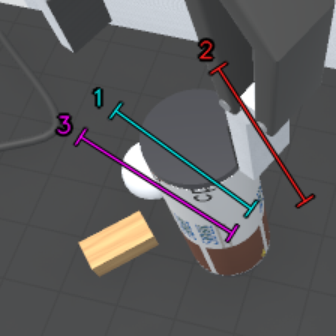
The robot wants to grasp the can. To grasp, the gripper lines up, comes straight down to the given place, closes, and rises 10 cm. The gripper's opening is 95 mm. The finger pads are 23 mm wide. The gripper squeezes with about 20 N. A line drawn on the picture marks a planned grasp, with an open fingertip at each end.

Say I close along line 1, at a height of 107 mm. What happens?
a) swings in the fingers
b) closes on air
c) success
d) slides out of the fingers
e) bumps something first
c
